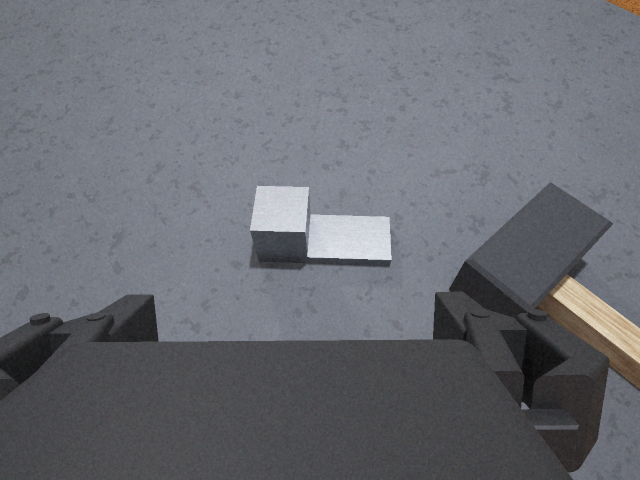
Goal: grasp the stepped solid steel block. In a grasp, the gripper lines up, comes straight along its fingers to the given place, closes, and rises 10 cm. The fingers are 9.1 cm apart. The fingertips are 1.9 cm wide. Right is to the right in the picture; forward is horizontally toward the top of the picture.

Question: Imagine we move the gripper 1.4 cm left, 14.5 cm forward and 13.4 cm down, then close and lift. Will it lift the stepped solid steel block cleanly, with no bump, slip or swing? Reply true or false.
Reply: true

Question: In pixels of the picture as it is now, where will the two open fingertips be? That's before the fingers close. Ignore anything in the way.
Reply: (234, 206) and (352, 205)

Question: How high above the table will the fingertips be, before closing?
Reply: 2.5 cm
